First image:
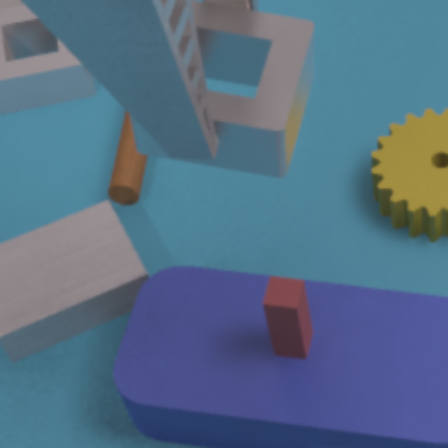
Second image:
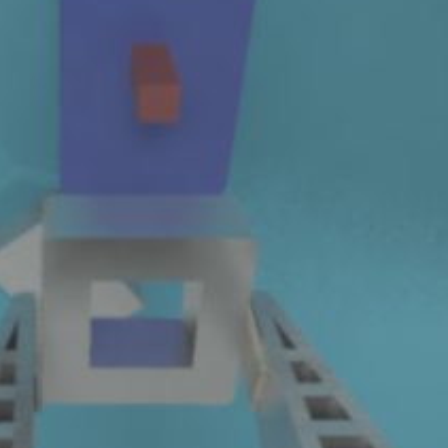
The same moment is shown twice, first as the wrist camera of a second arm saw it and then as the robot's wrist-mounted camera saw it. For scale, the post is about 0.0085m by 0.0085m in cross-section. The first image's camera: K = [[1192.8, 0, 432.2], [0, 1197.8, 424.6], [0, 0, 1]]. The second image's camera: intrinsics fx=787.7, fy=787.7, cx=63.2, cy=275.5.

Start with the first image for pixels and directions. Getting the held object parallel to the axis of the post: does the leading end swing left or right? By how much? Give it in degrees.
Right, 5°
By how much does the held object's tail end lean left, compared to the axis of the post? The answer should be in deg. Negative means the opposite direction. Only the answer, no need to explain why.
-5
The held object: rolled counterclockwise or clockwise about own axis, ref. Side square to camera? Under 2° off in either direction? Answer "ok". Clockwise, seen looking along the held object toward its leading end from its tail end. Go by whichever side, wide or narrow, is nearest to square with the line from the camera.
Clockwise
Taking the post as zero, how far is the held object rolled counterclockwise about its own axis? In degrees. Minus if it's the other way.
0
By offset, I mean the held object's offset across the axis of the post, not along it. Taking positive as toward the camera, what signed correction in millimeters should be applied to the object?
+11.0 mm
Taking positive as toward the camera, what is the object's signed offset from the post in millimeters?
-11.0 mm
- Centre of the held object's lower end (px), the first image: (228, 111)
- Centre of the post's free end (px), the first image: (283, 291)
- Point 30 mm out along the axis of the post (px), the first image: (267, 211)
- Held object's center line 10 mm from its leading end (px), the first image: (224, 76)
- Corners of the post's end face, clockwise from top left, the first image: (270, 275), (304, 279), (296, 308), (262, 303)
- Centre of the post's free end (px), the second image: (158, 103)
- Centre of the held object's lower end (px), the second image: (136, 277)
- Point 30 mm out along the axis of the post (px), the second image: (177, 175)
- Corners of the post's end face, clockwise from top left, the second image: (140, 85), (180, 85), (176, 121), (137, 121)
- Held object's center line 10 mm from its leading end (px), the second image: (141, 312)
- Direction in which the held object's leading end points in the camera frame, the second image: [0.00, -0.54, 0.84]
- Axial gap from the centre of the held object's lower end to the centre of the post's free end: 50.6 mm
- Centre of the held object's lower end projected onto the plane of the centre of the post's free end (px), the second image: (115, 136)
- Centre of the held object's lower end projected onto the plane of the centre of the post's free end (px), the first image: (260, 259)
